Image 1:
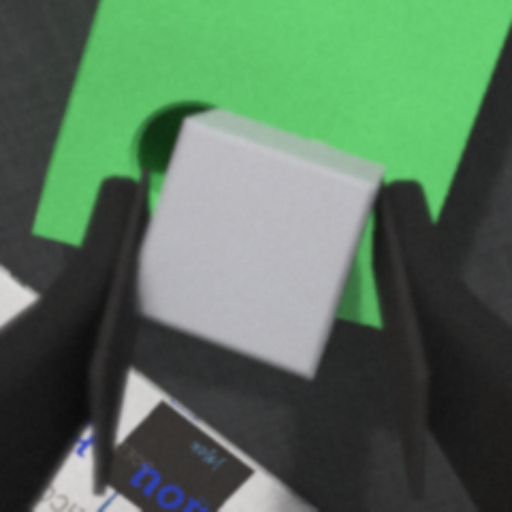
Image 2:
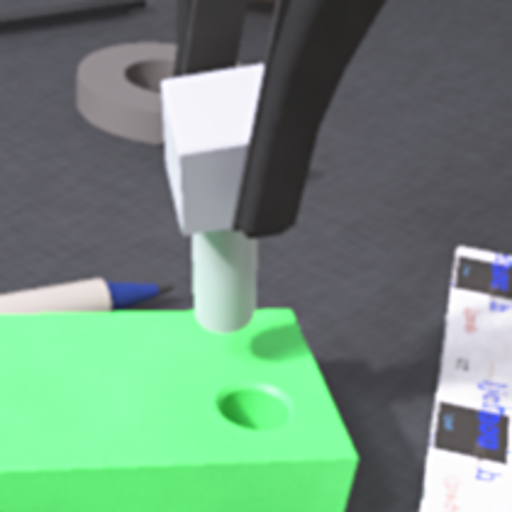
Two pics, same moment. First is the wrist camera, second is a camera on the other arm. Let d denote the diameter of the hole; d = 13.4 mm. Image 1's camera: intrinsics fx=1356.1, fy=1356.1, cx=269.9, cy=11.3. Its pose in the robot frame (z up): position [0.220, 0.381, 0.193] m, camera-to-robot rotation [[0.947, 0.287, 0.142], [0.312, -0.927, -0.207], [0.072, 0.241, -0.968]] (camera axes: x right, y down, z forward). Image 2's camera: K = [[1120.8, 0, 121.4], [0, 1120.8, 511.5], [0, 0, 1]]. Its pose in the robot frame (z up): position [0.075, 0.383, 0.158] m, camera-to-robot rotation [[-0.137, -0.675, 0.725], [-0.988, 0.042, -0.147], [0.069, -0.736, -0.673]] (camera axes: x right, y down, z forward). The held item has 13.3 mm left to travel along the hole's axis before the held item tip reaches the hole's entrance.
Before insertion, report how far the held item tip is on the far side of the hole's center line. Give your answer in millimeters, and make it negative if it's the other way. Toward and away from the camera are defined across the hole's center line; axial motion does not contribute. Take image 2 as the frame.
10
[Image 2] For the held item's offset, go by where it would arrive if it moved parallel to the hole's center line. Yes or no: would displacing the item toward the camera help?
Yes
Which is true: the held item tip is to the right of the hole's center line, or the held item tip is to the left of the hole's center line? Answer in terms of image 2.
Left
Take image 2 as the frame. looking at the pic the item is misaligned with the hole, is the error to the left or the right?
to the left
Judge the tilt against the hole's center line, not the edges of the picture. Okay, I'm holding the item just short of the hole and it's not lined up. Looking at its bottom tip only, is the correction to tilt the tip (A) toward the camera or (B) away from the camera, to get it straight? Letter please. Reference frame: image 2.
A
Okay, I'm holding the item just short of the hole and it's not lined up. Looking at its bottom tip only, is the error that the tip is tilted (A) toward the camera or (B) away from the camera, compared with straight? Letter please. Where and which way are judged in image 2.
B
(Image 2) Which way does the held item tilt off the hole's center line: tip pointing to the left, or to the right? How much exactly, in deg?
5° right
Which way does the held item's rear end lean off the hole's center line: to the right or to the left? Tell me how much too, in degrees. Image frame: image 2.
5° left
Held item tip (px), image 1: (306, 187)
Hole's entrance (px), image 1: (189, 158)
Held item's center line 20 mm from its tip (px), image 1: (286, 208)
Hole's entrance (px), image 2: (255, 405)
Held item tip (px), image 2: (225, 310)
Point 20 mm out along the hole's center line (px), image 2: (271, 316)
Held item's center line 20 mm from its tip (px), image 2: (224, 234)
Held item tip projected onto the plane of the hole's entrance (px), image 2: (216, 367)
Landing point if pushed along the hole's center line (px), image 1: (295, 149)
